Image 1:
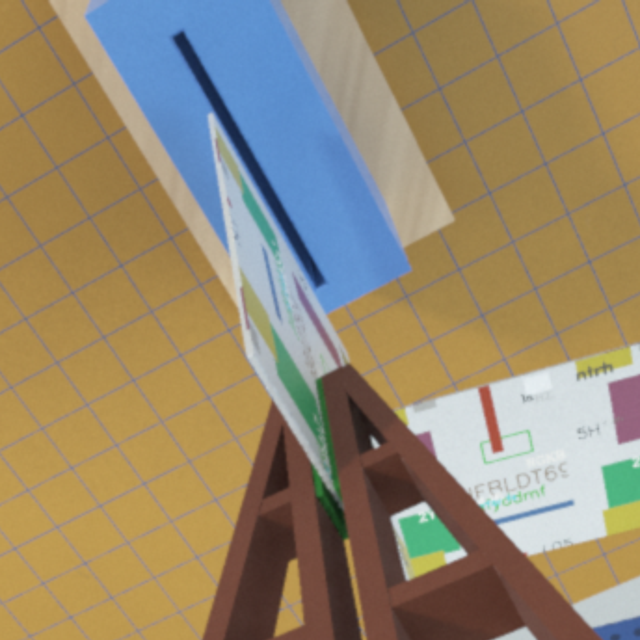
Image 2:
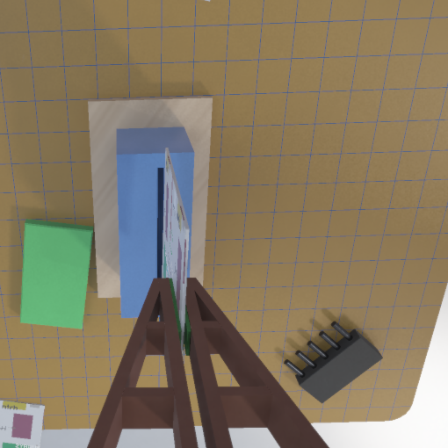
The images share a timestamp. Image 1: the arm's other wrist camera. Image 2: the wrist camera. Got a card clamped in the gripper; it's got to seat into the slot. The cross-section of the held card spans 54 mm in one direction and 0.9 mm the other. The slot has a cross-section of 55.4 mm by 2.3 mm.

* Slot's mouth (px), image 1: (253, 167)
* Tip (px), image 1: (281, 240)
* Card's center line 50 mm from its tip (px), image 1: (315, 376)
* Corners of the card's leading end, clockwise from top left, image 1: (211, 121), (216, 119), (343, 345), (339, 347)
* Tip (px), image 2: (164, 219)
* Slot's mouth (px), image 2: (160, 235)
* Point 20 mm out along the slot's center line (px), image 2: (163, 256)
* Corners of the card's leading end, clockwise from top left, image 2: (165, 151), (167, 151), (164, 281), (161, 281)
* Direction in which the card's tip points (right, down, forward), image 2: [0.02, -0.46, 0.89]
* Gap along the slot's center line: 10.9 mm
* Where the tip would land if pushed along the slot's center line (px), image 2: (162, 209)
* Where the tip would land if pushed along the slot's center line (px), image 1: (277, 218)

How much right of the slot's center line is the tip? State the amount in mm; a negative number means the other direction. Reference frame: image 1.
3.2

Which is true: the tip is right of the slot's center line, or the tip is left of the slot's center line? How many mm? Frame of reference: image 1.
Right, 3.2 mm

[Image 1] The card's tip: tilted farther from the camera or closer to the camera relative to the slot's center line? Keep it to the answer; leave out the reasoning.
Closer

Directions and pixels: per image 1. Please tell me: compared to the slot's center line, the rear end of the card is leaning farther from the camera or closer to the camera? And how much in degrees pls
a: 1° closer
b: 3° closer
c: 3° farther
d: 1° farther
c

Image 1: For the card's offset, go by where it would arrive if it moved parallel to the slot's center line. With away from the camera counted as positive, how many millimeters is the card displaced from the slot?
10.6 mm

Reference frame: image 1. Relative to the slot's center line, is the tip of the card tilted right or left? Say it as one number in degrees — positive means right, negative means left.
-2
